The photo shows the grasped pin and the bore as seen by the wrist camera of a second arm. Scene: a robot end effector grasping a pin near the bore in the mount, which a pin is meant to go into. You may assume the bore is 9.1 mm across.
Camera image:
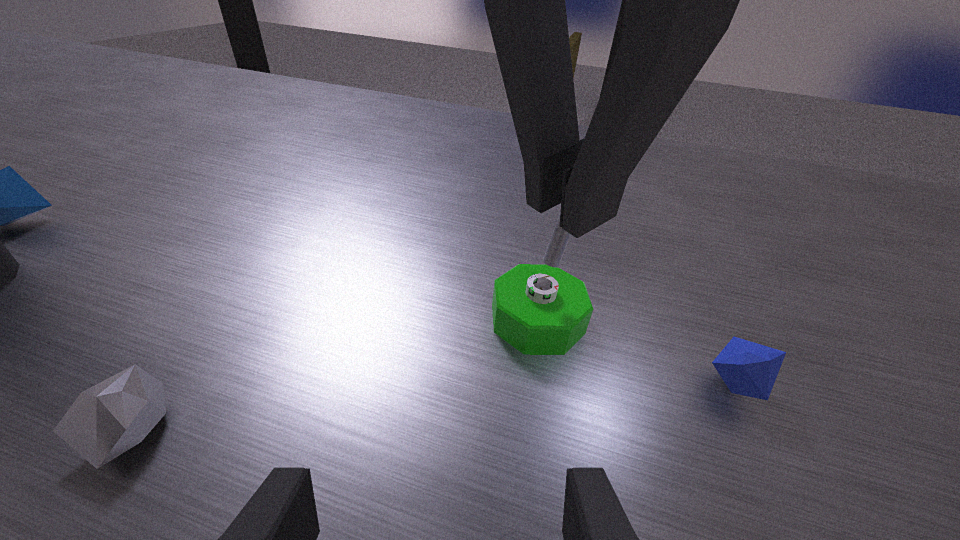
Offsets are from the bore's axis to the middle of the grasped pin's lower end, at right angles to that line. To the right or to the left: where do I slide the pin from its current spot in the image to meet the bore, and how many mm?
To the left, 1.5 mm
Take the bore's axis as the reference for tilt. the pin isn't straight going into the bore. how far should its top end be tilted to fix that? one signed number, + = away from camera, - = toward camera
-19°
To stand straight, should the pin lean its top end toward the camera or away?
toward
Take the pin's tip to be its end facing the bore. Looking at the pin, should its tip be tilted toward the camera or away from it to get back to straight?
away
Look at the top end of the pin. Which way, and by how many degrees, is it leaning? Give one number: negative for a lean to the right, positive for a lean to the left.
-8°
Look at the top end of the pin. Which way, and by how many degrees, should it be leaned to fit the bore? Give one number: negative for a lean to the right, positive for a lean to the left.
+8°
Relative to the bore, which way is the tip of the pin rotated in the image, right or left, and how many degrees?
Left, 8 degrees
